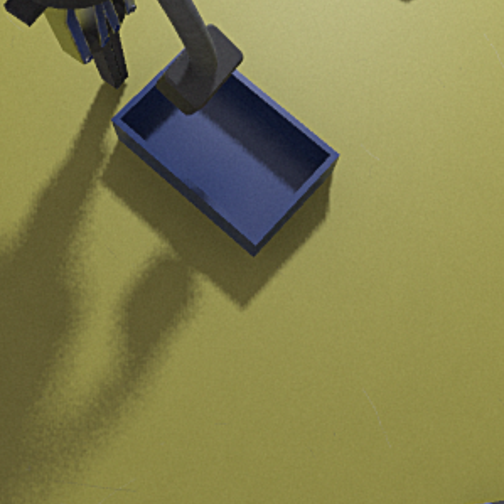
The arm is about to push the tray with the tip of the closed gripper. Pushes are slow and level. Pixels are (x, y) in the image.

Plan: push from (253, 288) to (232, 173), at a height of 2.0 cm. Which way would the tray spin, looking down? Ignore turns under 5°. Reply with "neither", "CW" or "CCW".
CCW
